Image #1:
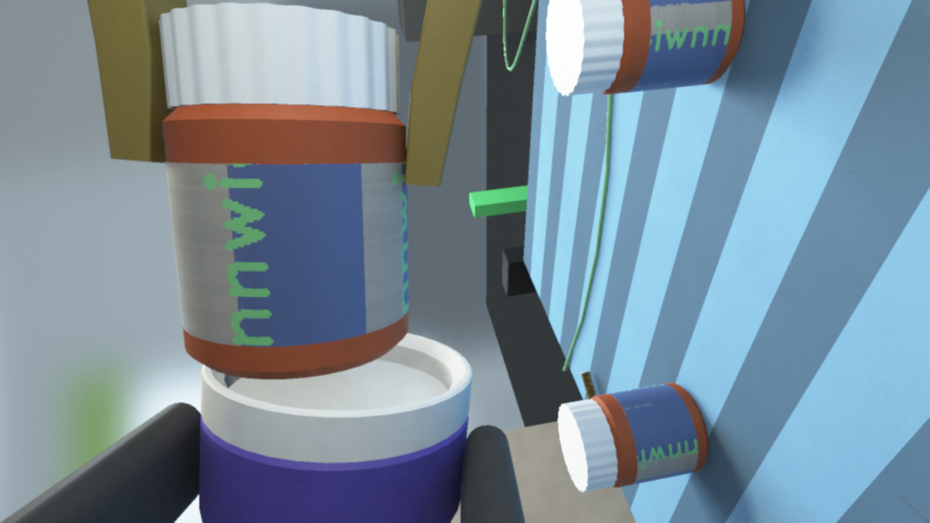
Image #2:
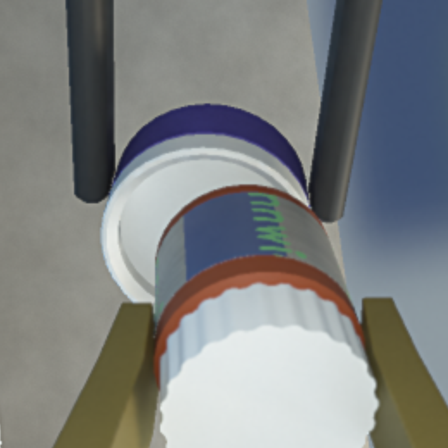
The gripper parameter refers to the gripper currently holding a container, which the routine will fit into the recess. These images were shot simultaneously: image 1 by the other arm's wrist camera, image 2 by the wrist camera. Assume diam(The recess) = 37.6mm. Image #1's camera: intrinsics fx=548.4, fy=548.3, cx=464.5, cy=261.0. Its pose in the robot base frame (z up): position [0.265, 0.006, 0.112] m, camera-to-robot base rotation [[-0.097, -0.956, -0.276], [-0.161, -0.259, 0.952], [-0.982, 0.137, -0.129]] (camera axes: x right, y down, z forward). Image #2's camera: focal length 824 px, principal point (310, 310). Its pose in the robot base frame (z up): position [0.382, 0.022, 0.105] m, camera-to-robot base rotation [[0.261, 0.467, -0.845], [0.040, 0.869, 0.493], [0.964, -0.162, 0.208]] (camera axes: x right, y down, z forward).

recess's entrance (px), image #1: (344, 359)
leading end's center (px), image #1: (303, 341)
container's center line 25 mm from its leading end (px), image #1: (295, 196)
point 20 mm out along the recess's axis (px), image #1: (351, 244)
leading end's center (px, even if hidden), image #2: (243, 261)
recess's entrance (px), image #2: (208, 246)
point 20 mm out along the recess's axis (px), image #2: (204, 301)
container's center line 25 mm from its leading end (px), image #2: (255, 327)
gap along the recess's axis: 2.2 mm
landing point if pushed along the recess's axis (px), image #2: (243, 255)
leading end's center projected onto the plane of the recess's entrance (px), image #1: (302, 353)
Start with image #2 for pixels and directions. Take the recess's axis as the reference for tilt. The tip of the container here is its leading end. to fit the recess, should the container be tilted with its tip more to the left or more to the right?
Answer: right
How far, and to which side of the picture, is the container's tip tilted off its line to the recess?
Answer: 4.8° to the left
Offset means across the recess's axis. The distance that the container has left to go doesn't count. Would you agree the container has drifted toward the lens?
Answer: No
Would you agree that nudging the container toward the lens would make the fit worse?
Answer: No
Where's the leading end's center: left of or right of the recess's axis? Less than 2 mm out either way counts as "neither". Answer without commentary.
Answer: right
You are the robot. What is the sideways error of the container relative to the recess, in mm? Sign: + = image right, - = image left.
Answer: +7.4 mm
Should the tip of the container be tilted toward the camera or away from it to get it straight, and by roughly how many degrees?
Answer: Toward the camera, 3.3°
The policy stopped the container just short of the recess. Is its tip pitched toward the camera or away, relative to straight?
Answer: Its tip is pitched away from the camera.
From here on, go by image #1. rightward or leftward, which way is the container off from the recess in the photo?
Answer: leftward
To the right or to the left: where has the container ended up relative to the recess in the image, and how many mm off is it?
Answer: To the left, 7.0 mm
